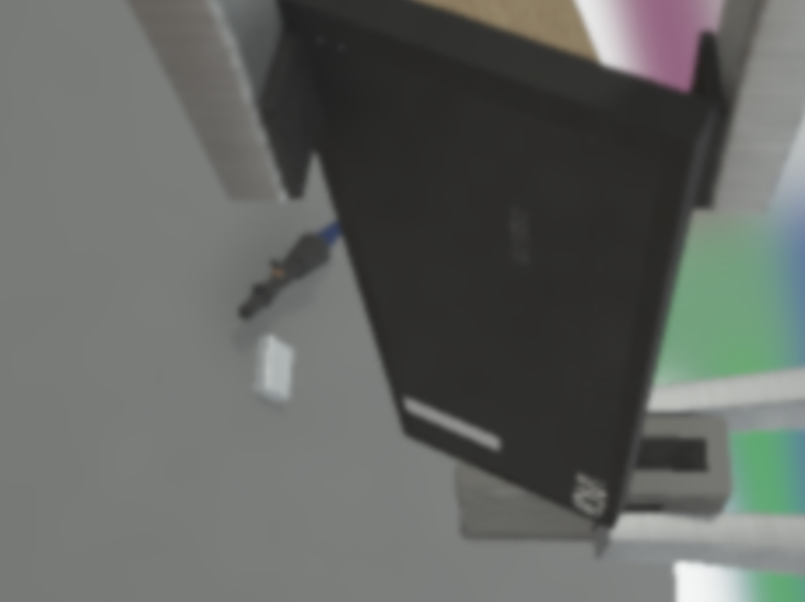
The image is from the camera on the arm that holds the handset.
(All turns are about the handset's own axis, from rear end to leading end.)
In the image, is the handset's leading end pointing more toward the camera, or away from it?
away
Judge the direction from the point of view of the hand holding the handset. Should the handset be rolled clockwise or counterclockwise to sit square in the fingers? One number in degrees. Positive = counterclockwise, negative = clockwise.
25
